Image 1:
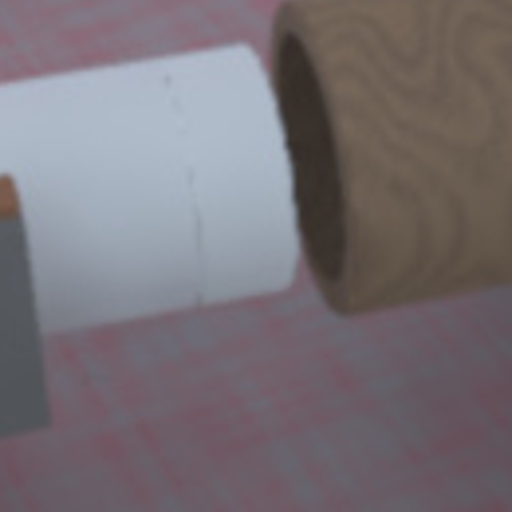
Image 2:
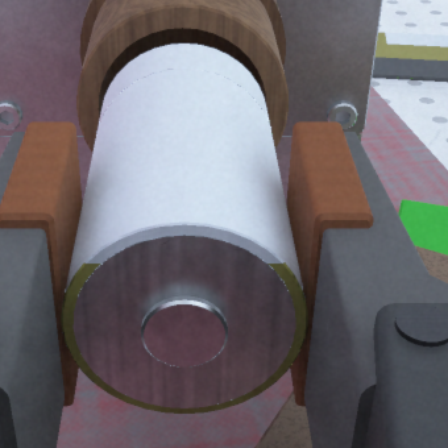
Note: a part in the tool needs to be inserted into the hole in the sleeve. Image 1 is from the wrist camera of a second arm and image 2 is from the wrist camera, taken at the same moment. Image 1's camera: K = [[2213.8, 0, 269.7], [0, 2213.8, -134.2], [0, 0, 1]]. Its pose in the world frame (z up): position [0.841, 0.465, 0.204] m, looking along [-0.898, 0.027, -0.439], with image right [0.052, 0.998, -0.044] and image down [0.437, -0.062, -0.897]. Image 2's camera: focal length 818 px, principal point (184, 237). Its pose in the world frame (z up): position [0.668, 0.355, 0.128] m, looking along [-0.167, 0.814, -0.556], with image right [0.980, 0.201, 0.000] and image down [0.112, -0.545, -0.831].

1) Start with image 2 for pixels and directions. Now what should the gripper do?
It's lined up and straight, so guide it straight in.
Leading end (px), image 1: (266, 166)
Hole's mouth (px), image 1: (310, 157)
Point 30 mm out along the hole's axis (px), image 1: (31, 208)
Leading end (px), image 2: (184, 122)
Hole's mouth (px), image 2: (182, 109)
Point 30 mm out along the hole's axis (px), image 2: (182, 207)
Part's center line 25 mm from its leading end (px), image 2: (184, 205)
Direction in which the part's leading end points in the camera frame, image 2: [0.00, -0.55, 0.84]
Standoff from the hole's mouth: 5 mm
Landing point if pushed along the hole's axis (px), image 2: (184, 109)
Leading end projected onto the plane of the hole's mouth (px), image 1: (310, 157)
